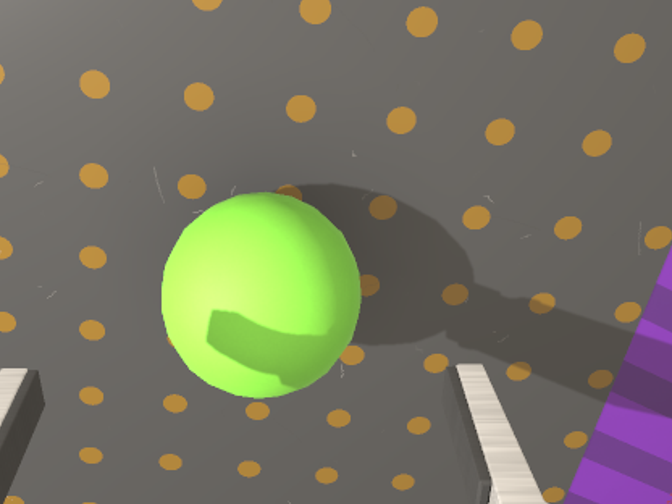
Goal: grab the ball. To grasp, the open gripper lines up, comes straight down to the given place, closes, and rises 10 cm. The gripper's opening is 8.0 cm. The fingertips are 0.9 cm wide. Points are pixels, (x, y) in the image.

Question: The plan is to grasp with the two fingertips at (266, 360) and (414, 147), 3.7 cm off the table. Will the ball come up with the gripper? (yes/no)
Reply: no
